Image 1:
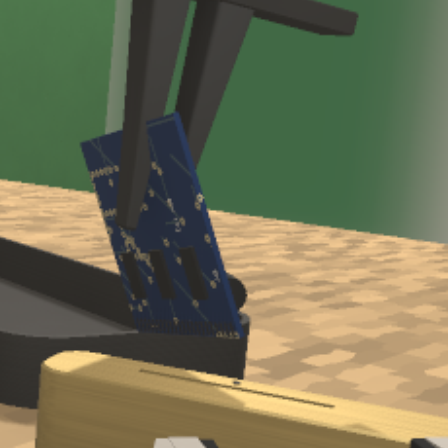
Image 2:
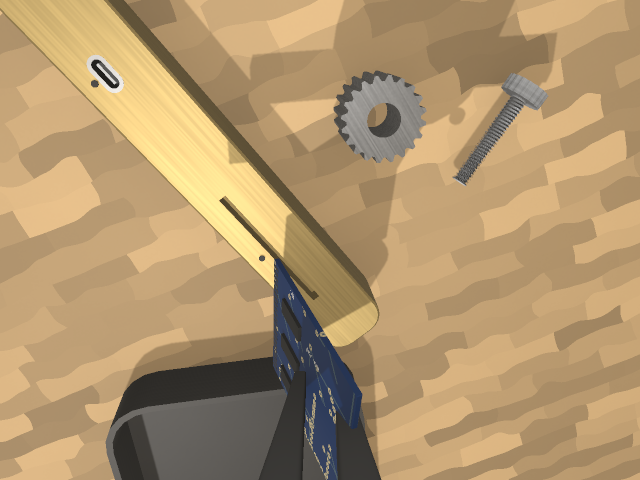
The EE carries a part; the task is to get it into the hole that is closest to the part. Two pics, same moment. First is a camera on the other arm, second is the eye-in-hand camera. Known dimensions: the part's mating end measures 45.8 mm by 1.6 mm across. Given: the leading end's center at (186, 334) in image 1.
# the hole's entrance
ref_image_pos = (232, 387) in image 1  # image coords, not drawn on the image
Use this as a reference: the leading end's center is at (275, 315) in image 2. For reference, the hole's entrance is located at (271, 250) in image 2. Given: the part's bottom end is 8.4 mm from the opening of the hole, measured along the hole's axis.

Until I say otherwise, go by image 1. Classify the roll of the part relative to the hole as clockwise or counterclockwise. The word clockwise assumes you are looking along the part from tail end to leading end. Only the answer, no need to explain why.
Clockwise

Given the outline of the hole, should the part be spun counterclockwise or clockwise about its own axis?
Counterclockwise

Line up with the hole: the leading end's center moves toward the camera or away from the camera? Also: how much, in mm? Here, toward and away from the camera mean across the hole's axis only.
Toward, 14.9 mm

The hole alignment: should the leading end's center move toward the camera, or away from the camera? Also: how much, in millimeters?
Toward, 14.9 mm

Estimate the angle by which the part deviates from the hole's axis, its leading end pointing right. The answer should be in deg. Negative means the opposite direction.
22
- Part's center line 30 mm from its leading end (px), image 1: (152, 222)
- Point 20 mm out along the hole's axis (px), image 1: (241, 305)
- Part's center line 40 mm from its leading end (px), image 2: (326, 411)
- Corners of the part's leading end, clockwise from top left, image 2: (273, 259), (278, 258), (277, 363), (272, 364)
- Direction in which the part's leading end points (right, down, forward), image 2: [-0.40, -0.53, 0.75]
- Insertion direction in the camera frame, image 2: [-0.10, -0.38, 0.92]
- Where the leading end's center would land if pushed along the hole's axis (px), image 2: (275, 302)
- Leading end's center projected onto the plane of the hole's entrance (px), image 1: (183, 365)

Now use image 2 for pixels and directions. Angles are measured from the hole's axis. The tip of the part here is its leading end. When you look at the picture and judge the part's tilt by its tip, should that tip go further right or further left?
The tip should go further right.
